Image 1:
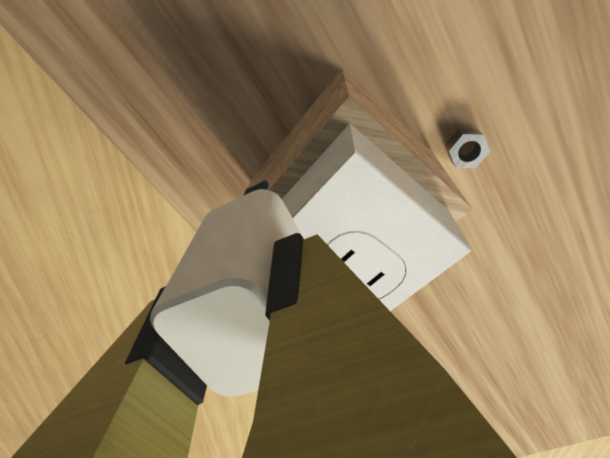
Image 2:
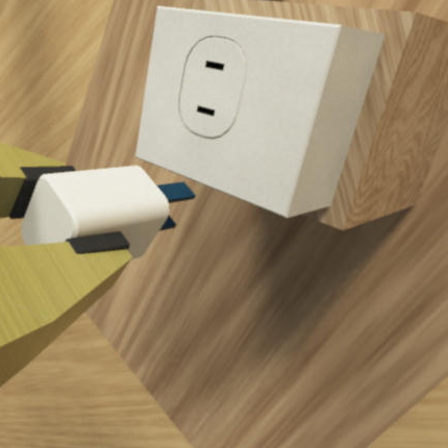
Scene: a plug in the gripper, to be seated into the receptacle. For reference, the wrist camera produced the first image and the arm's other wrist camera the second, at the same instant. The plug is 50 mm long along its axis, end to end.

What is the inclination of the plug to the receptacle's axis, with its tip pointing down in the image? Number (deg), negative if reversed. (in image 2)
1

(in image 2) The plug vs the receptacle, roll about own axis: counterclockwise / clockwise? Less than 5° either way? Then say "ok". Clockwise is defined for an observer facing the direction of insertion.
clockwise

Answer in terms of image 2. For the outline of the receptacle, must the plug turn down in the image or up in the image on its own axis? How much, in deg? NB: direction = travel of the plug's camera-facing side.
24° up

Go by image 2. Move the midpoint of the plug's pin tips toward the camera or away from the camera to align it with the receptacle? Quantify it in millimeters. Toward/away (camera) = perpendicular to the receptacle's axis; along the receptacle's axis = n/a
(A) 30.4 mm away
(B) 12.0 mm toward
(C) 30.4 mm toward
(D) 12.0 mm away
B
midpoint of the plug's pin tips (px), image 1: [269, 205]
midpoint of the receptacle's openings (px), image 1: [361, 268]
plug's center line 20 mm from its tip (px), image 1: [258, 245]
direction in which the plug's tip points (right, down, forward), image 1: [0.04, -0.51, 0.86]
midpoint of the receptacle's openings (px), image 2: [210, 88]
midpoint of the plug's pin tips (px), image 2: [180, 205]
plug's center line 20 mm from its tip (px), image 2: [132, 213]
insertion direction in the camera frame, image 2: [0.75, -0.17, 0.64]
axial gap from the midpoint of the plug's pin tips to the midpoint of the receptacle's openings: 2.9 mm
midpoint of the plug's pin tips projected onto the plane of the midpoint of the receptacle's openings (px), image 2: [186, 203]
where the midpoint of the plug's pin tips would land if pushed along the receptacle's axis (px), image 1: [270, 200]
